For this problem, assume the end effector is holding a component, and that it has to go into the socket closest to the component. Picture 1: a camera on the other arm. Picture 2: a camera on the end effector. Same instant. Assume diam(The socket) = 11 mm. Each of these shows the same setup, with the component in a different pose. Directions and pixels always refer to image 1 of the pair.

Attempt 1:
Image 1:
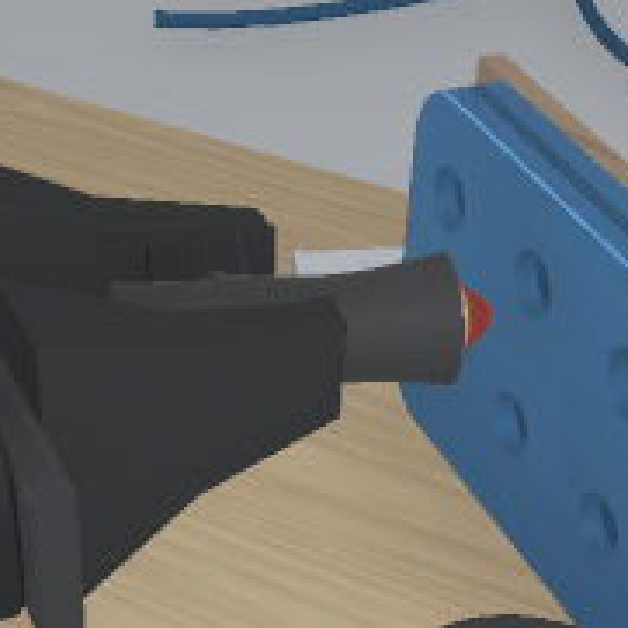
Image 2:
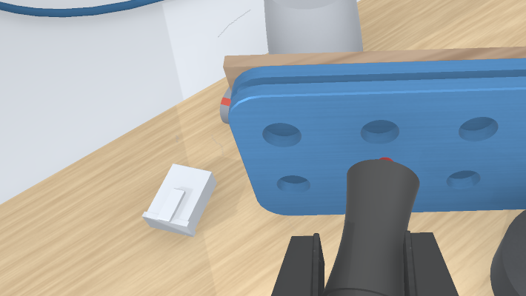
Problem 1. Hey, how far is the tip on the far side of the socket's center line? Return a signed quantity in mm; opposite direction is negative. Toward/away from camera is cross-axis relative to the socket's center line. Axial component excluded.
0.4
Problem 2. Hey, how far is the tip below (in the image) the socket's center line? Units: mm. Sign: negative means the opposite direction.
2.9
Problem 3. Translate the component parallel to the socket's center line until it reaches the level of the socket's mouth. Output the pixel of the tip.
[533, 304]

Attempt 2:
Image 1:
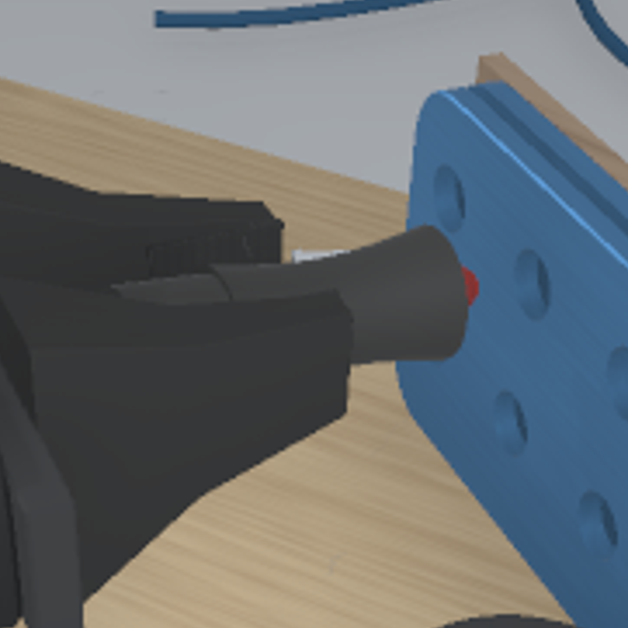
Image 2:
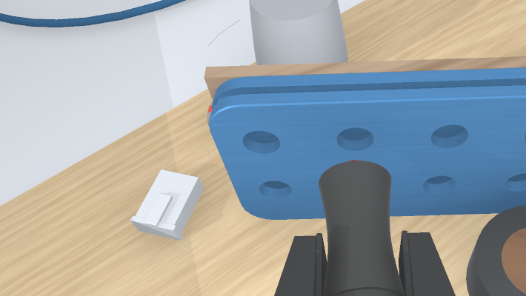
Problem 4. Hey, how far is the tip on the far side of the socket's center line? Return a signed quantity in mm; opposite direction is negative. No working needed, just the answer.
-0.6
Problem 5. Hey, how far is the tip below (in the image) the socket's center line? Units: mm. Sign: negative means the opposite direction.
-1.9
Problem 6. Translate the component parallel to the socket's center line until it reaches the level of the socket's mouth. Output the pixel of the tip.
[531, 272]
